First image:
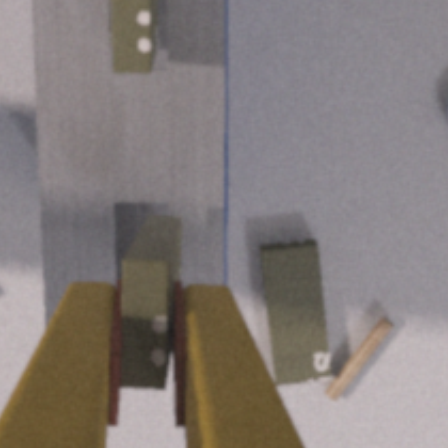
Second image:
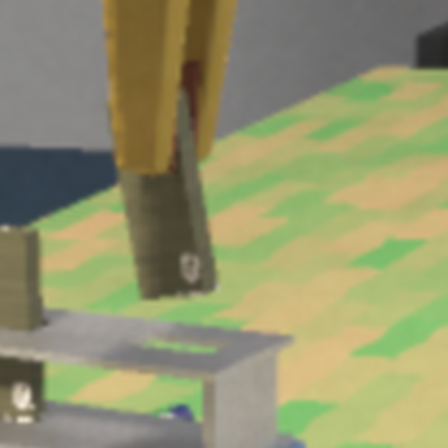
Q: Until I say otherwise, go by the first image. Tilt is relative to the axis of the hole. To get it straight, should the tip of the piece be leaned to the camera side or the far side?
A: Lean it 9° to the camera side.
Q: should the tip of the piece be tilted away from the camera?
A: no
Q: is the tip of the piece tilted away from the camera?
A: yes
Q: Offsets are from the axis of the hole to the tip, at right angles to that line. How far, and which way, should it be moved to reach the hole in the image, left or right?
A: 4.2 mm left
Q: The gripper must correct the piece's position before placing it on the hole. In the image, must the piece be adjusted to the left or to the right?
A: To the left
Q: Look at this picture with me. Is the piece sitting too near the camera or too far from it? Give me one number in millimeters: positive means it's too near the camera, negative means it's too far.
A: +2.7 mm
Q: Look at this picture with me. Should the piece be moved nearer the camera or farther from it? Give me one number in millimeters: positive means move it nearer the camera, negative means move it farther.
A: -2.7 mm
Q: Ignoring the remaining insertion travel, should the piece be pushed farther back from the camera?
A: Yes.
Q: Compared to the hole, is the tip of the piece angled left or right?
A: Right.
